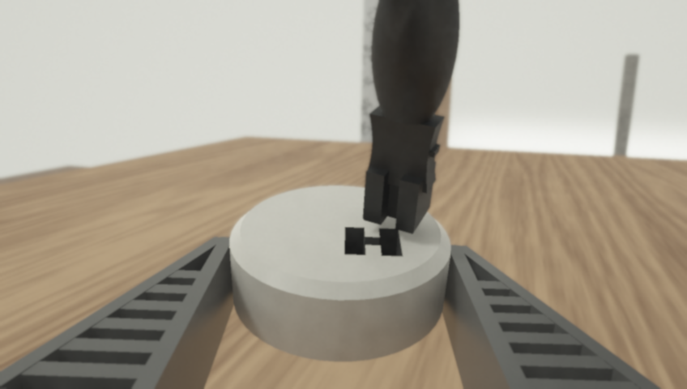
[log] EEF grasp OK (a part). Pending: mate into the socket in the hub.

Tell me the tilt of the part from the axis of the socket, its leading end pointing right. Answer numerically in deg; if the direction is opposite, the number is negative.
-1
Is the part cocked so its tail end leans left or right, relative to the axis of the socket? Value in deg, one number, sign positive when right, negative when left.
1
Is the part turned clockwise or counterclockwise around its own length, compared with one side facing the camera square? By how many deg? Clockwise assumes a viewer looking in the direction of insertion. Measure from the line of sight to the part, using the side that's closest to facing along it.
clockwise, 17 degrees
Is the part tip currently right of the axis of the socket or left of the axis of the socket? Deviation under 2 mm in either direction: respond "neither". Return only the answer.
right
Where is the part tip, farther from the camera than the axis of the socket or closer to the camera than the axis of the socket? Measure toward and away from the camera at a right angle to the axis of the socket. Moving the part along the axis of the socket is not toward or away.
farther
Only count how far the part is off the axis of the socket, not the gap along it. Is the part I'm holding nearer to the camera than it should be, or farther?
It's farther than it should be.
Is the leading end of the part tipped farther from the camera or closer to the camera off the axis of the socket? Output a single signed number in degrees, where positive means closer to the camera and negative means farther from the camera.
-5
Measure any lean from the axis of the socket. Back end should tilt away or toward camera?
away
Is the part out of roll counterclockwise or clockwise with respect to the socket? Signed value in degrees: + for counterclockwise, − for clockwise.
-24
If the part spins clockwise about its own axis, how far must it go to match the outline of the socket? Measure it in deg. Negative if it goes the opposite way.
-24
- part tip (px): (396, 215)
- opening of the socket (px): (372, 241)
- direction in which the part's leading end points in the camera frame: [-0.04, 0.86, 0.50]
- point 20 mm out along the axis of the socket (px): (378, 152)
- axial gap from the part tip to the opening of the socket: 3.0 mm
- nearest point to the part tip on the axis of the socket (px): (373, 228)
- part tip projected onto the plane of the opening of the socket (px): (395, 227)
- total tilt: 5 degrees
